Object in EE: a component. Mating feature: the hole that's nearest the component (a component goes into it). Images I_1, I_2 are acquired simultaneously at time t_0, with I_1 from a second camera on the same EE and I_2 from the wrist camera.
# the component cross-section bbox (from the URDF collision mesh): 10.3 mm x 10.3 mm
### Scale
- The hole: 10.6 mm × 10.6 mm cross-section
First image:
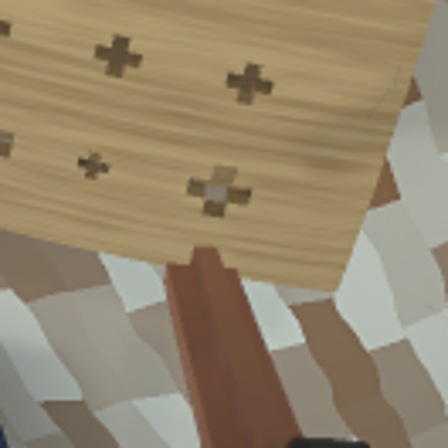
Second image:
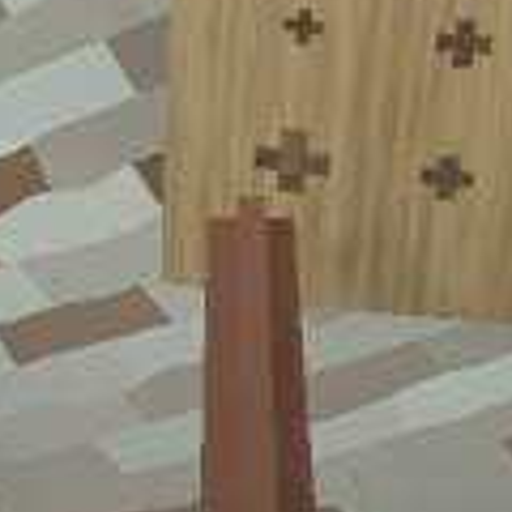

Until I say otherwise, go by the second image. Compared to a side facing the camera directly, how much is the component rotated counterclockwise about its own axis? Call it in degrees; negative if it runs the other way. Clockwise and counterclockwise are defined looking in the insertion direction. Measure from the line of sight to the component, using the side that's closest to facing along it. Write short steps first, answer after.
Across its tip, its midline runs from [208, 226] to [294, 227]
Square to the camera, that would run from [208, 226] to [294, 227]
So it's rolled about 0°
=> 0
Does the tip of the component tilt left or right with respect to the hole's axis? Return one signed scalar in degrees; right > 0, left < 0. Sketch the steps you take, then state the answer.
Tip at [251, 227]
30 mm back along its center line: [255, 409]
If it were straight, that would be at [204, 380]
The difference has a component of 56.5 px right
At about 10.2 px/mm, that's 56.5 / 10.2 = 5.5 mm
Its tail end leans asin(5.5 / 30) = 11° that way, so its tip points left
=> -11
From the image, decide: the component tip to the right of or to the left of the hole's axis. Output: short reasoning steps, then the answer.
Tip at [251, 227], hole at [292, 161]
Gap along the axis ≈ 21.5 mm
Pushed straight in, it lands at [276, 145]
Its miss has a component of 20.0 px left
Scale that way ≈ 7.39 px/mm
Offset = 20.0 / 7.39 = 2.7 mm
=> left
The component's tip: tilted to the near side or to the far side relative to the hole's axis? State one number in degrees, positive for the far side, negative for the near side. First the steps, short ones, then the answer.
Tip at [251, 227]
30 mm back along its center line: [255, 409]
If it were straight, that would be at [204, 380]
The difference has a component of 18.7 px to the far side
At about 6.81 px/mm, that's 18.7 / 6.81 = 2.7 mm
Its tail end leans asin(2.7 / 30) = 5° that way, so its tip points to the near side
=> -5
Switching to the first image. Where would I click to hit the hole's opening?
[219, 191]
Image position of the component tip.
[199, 275]
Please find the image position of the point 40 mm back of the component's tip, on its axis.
[250, 436]
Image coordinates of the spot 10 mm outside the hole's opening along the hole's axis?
[219, 224]
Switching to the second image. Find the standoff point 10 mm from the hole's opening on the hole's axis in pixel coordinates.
[282, 198]
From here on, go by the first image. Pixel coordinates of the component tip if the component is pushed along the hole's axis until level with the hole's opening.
[202, 200]
